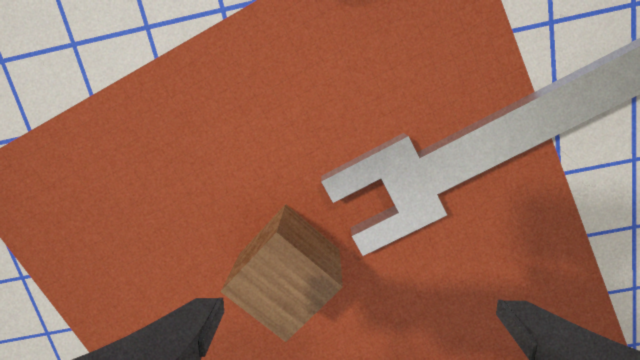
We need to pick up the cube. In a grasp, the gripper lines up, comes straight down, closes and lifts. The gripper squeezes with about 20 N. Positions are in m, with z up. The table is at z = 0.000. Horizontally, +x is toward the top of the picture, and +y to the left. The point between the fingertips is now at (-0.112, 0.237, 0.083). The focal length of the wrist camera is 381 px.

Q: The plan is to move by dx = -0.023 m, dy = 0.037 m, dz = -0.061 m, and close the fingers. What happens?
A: It's held firmly, and lifts cleanly.
